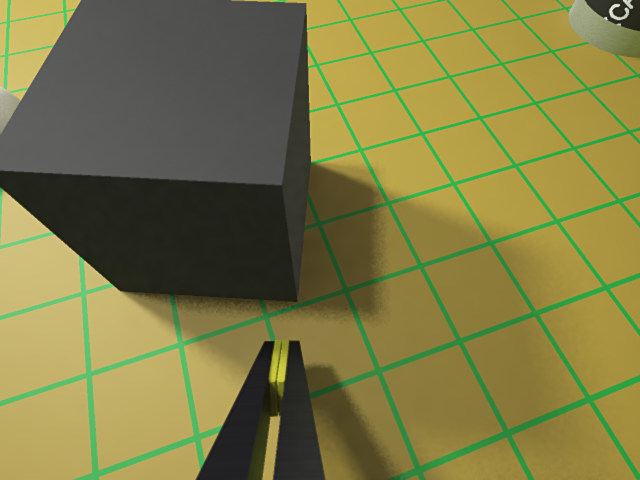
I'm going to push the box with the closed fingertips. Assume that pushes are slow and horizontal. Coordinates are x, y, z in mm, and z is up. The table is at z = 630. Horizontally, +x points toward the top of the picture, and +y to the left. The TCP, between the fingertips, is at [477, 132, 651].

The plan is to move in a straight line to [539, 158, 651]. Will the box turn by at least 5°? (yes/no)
yes
